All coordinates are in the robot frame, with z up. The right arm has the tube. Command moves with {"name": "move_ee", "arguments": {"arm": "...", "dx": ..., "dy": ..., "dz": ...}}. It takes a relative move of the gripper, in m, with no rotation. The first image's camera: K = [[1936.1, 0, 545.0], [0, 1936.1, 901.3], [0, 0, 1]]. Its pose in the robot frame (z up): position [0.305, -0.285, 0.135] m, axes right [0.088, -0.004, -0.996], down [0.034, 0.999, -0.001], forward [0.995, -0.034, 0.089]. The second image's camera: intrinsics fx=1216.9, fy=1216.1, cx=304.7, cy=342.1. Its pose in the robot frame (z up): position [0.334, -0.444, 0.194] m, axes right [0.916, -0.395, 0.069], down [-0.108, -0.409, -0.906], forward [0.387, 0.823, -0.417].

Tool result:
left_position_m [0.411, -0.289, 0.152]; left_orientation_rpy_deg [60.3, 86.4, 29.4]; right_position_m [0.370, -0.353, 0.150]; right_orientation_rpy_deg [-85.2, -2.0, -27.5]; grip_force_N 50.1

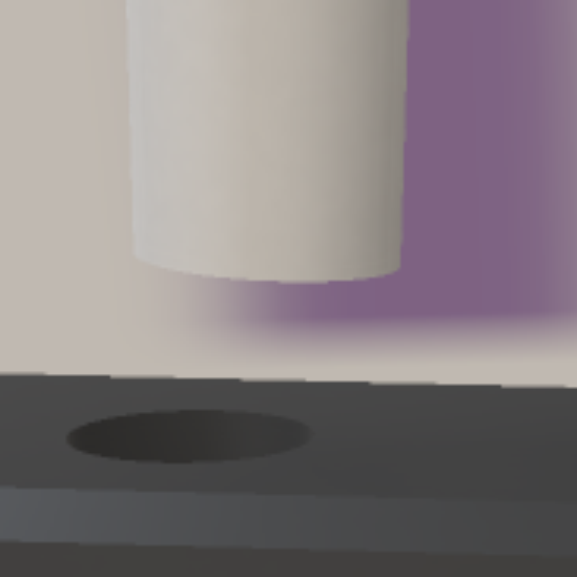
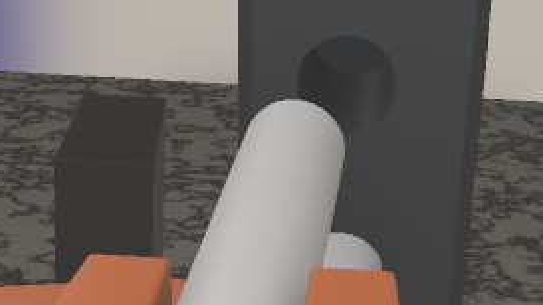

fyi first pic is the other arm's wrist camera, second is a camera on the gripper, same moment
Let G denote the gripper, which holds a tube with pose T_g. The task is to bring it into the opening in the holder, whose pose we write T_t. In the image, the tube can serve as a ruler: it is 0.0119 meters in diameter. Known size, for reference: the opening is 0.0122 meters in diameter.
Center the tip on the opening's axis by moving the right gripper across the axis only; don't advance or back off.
{"name": "move_ee", "arguments": {"arm": "right", "dx": 0.005, "dy": -0.003, "dz": 0.005}}
